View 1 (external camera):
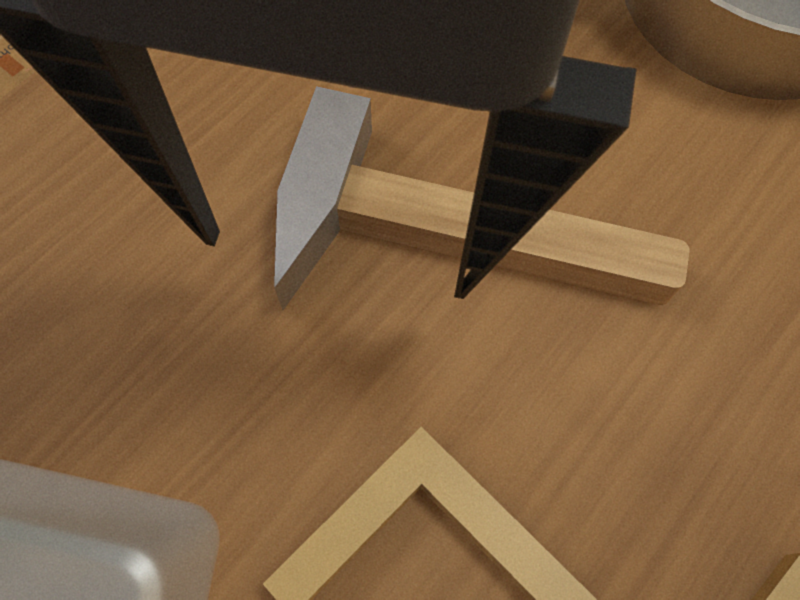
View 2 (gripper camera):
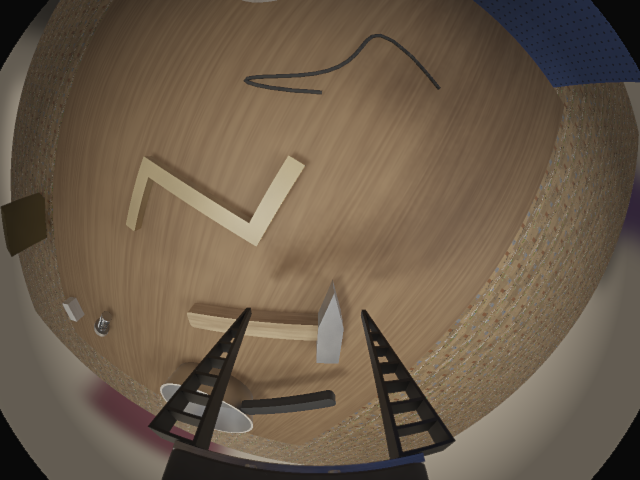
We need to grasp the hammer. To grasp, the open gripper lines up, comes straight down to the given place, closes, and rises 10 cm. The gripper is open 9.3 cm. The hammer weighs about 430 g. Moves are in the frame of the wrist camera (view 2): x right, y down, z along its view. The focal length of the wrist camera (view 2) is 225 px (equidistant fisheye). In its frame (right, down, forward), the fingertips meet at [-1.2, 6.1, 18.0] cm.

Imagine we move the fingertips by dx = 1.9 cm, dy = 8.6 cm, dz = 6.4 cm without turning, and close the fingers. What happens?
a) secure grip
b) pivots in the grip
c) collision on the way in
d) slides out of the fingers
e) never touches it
e
